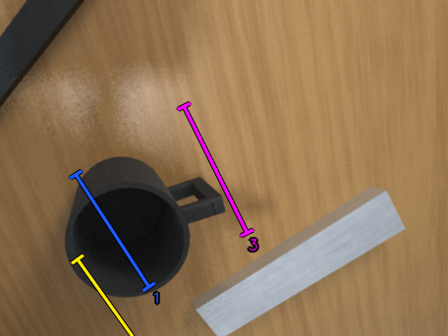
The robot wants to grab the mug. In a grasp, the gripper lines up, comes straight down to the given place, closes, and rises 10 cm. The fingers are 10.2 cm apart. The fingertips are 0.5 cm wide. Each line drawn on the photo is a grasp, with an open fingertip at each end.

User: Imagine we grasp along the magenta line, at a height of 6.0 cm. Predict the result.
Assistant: The fingers miss it, and close on air.
